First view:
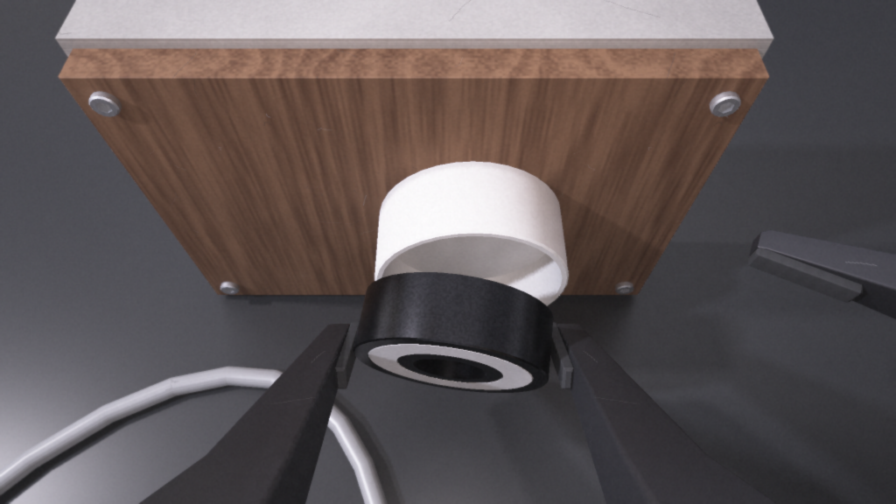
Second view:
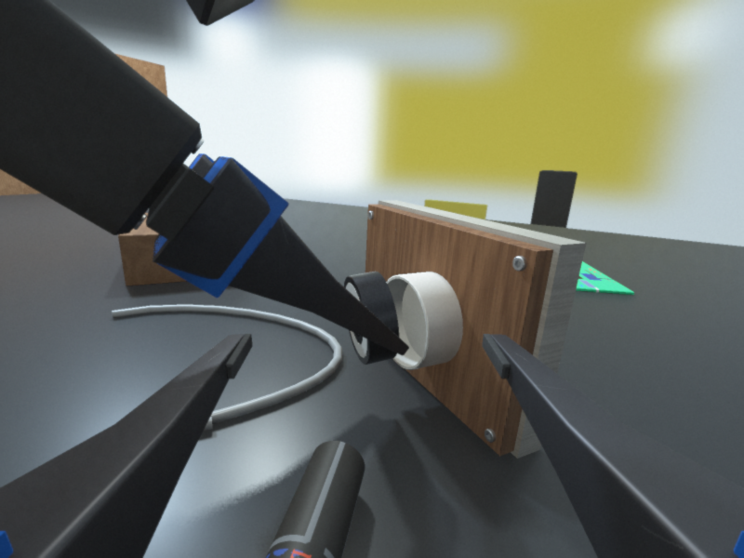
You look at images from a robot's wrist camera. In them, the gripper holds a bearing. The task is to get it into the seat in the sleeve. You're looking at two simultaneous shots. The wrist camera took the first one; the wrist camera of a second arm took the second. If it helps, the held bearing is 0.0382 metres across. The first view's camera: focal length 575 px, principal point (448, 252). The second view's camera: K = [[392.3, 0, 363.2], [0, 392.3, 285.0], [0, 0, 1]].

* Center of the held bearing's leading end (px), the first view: (458, 310)
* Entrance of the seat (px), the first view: (471, 285)
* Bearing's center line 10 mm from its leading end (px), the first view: (451, 357)
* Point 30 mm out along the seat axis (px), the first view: (474, 425)
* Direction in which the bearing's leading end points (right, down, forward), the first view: [0.15, -0.90, 0.41]
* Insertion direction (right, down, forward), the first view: [0.00, -0.85, 0.53]
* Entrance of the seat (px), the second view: (400, 322)
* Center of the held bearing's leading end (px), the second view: (382, 314)
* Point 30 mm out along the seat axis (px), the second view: (337, 332)
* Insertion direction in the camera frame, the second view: [0.90, -0.10, 0.42]
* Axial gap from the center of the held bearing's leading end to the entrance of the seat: 8 mm
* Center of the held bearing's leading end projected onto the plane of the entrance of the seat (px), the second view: (397, 312)
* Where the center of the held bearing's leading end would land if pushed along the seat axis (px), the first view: (458, 277)

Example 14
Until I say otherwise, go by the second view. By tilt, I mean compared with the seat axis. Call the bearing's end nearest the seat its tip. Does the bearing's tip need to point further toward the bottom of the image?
Yes

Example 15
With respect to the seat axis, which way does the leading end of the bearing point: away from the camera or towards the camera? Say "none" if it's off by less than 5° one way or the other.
Towards

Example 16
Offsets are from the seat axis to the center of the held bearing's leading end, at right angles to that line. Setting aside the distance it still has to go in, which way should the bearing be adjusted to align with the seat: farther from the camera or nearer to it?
Nearer

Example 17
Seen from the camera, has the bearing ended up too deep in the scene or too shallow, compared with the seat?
Too deep

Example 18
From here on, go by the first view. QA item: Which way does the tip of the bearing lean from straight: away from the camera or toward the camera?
The tip leans 7° toward the camera.

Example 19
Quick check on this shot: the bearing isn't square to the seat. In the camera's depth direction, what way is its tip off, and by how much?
Toward the camera, 7°
